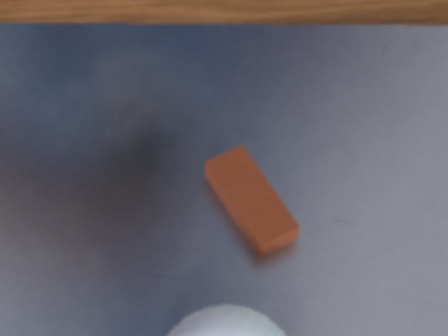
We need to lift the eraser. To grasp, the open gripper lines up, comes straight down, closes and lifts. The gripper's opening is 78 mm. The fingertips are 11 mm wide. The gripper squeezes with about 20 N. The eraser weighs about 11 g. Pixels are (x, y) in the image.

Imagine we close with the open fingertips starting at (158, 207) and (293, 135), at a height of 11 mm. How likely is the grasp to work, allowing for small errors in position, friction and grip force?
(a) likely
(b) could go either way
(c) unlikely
b
